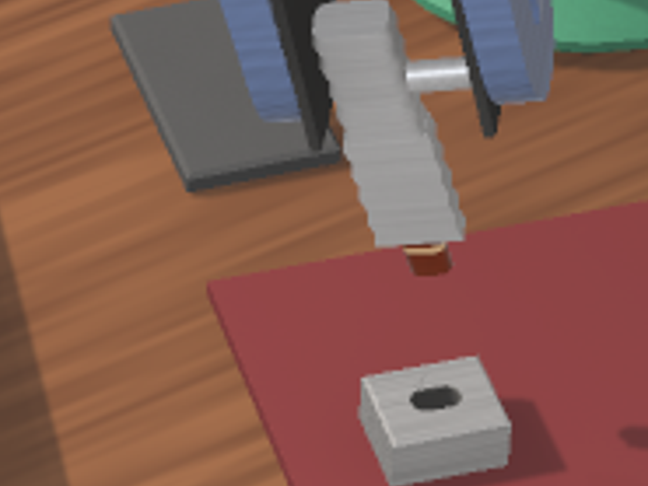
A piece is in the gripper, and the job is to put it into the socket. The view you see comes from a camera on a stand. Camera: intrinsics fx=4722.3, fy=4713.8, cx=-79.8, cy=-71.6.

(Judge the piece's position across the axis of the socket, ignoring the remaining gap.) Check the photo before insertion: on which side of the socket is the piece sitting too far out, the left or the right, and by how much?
The left, 1.3 mm
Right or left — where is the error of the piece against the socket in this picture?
Left
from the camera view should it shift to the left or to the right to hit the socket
to the right
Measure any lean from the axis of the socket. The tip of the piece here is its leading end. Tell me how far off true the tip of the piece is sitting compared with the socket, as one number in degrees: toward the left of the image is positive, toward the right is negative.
-15°
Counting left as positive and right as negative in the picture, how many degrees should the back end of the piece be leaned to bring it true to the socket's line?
-15°
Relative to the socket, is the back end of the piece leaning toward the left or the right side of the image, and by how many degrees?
Toward the left side, 15 degrees
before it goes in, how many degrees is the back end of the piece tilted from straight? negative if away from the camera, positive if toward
+5°
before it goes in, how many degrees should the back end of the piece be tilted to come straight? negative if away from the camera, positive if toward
-5°
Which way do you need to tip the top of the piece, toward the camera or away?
away
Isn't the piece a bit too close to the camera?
No
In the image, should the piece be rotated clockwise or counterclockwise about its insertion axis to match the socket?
counterclockwise
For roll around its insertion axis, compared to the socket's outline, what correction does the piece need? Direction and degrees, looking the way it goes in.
Counterclockwise 24°
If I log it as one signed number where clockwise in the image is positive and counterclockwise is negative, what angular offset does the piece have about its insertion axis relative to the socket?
24°
